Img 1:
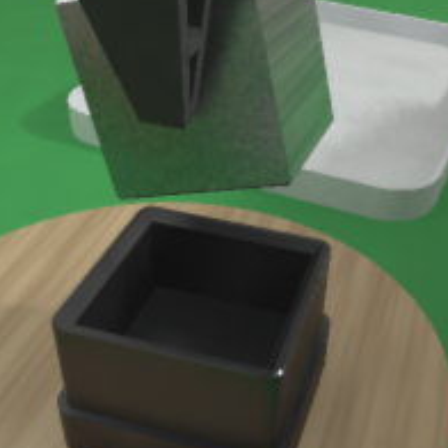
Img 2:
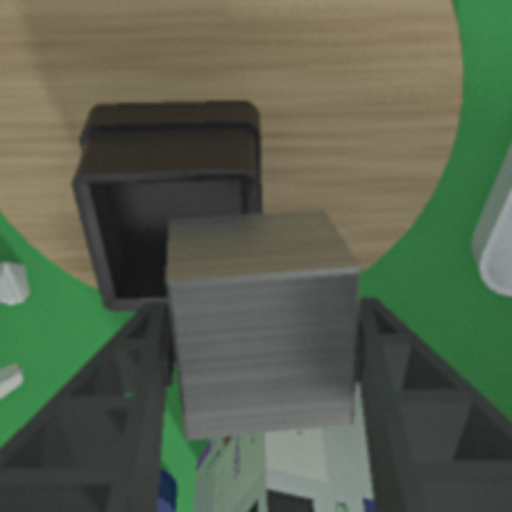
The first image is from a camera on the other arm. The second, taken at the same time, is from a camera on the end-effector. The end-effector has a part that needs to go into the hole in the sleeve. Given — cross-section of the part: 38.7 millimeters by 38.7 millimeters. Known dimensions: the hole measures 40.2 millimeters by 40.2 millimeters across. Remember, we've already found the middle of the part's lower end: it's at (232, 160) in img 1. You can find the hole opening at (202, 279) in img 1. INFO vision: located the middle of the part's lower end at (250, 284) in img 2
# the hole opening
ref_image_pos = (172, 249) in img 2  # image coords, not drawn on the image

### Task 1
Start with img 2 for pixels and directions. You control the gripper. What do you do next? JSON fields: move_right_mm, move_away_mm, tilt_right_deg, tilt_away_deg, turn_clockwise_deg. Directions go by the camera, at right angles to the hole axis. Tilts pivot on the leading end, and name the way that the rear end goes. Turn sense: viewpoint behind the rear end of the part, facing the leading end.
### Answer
{"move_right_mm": -22.0, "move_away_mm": 3.4, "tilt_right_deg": -4, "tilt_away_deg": 17, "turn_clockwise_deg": 0}
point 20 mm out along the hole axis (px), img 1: (200, 198)
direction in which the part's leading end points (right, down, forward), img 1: [0.19, 0.85, 0.49]
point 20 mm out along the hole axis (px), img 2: (165, 295)
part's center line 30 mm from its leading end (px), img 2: (262, 338)
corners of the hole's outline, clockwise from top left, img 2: (86, 188), (239, 184), (245, 300), (114, 303)
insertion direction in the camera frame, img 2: [-0.01, -0.72, 0.69]
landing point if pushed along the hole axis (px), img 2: (249, 245)
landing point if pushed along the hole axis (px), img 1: (231, 225)
